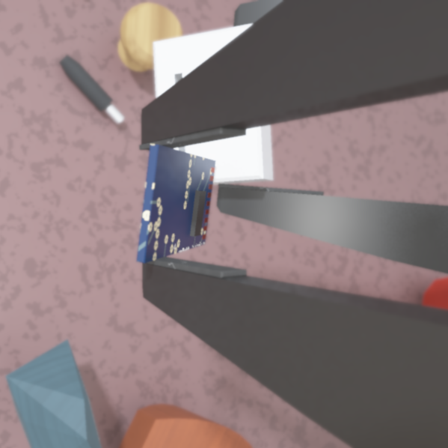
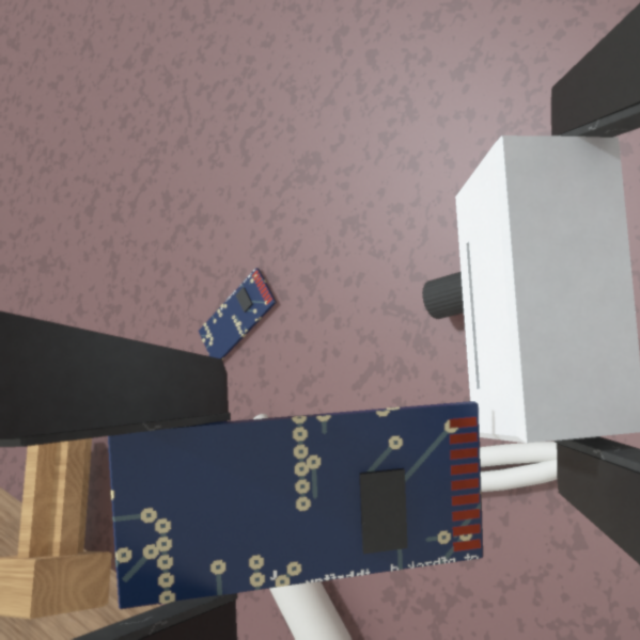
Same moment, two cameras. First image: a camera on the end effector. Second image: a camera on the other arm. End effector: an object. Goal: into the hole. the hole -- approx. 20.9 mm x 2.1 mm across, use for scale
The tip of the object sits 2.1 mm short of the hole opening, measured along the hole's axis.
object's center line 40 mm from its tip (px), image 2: (143, 517)
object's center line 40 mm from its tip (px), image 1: (153, 203)
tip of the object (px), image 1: (207, 202)
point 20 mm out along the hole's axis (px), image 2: (327, 322)
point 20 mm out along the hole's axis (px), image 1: (152, 102)
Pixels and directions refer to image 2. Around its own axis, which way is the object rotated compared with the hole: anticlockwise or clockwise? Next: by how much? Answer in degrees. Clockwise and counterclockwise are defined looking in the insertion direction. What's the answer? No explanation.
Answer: clockwise, 11 degrees
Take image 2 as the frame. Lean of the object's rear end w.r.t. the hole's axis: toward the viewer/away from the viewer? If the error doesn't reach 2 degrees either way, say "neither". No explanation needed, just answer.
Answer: neither
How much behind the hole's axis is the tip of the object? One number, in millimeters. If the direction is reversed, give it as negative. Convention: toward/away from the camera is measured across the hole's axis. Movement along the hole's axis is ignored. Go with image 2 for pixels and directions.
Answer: -6.5
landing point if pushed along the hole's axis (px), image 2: (495, 477)
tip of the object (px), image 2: (480, 479)
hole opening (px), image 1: (180, 115)
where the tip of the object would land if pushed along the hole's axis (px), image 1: (209, 202)
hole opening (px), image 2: (472, 315)
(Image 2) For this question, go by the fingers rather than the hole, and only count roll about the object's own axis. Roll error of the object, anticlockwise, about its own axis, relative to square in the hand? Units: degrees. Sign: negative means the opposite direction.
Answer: -8
